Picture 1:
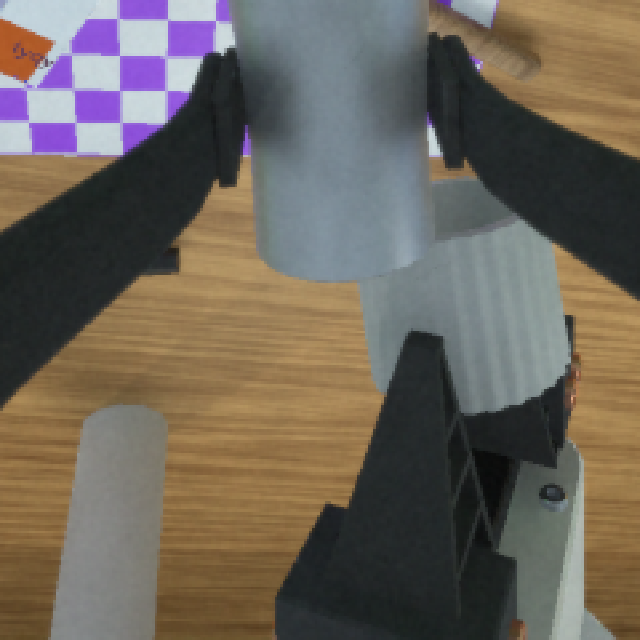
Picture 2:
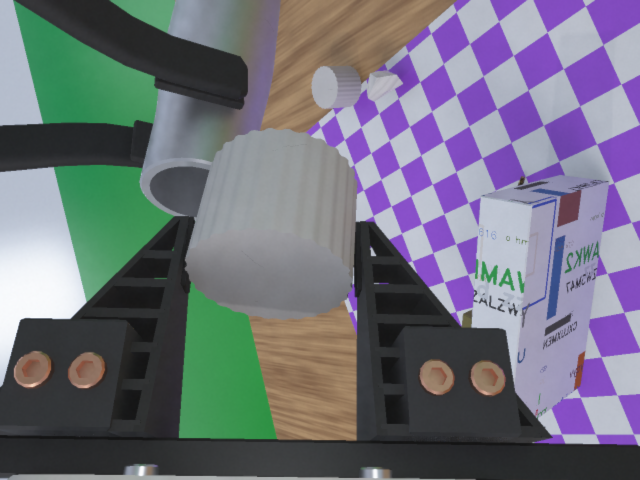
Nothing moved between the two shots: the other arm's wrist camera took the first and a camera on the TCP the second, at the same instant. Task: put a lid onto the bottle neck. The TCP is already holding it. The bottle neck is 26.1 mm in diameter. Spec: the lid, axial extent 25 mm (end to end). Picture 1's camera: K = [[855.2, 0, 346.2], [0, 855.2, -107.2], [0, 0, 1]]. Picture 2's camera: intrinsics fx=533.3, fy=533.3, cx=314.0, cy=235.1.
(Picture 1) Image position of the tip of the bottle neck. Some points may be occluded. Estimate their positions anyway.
[345, 241]
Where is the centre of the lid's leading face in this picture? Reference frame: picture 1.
[445, 206]
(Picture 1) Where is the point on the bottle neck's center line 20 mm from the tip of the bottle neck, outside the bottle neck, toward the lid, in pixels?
[354, 375]
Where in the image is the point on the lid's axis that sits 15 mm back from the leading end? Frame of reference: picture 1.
[459, 298]
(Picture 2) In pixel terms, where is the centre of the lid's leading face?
[283, 184]
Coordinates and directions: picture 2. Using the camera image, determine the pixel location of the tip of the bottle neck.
[196, 194]
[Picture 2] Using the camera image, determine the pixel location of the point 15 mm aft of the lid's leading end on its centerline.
[275, 238]
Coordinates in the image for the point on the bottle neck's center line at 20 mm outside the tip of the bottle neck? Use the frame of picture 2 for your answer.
[182, 270]
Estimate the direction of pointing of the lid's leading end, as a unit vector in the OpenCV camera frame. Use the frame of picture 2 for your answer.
[0.08, -0.80, 0.60]
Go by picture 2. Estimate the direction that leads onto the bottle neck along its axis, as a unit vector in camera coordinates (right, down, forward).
[0.03, -0.87, 0.50]
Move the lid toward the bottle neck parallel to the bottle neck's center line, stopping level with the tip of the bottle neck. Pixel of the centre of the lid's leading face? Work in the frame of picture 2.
[284, 176]
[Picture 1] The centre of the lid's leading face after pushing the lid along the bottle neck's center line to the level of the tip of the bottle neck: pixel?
[444, 192]
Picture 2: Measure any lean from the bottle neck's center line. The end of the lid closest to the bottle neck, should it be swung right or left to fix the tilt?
It should be swung left.
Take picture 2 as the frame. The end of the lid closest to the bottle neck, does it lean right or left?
It leans right.
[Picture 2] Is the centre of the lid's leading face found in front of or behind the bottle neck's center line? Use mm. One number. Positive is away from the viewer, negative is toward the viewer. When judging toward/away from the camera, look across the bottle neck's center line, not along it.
-12.1
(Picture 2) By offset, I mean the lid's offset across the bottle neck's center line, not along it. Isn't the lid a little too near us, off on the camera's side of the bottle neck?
Yes
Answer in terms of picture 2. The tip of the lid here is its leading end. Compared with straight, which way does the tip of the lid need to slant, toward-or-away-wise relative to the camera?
Toward the camera
